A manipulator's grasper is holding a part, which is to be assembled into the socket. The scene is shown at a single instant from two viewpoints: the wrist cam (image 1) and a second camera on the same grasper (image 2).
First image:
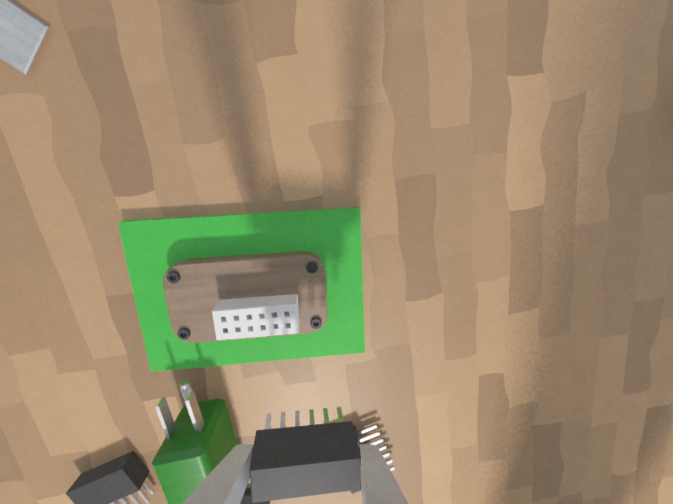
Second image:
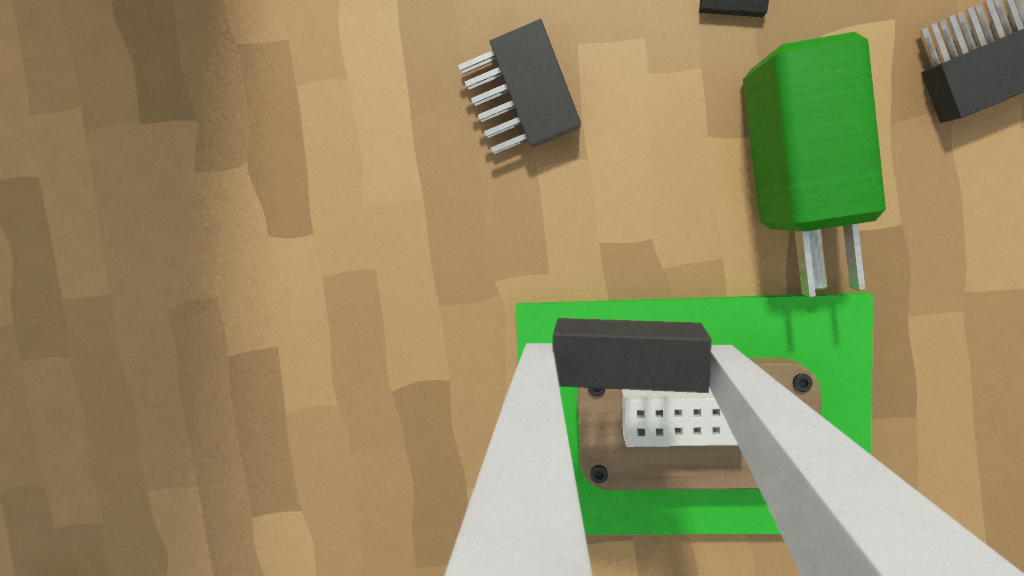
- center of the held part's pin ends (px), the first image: [304, 418]
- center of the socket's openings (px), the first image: [256, 322]
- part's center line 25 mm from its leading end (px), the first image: [306, 475]
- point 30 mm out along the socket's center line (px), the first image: [240, 363]
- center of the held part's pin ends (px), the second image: [626, 333]
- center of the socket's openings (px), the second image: [688, 422]
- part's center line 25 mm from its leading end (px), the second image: [629, 361]
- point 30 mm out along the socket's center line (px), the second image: [710, 461]
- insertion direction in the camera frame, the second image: [0.07, -0.10, 0.99]
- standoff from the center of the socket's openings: 22.5 mm
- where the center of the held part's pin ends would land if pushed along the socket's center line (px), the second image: [618, 319]
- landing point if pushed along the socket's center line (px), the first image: [305, 380]

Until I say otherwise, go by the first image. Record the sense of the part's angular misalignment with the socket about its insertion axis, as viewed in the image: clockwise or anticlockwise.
clockwise

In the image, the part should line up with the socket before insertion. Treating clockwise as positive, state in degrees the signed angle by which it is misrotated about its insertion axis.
+3°

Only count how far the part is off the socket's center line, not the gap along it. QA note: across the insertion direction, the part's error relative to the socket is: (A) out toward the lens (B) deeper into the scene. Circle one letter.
B

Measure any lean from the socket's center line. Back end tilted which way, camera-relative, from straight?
Toward the camera.

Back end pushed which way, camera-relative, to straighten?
Away from the camera.

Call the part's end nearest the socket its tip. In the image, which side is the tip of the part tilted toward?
Left

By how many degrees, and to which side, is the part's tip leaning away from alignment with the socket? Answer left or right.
2 degrees, left

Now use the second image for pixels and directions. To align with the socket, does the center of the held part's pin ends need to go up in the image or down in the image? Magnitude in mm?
down, 28.3 mm

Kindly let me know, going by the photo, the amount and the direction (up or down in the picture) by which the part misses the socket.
Up, 28.3 mm

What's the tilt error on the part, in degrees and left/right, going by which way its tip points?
3° right

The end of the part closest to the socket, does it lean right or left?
It leans right.
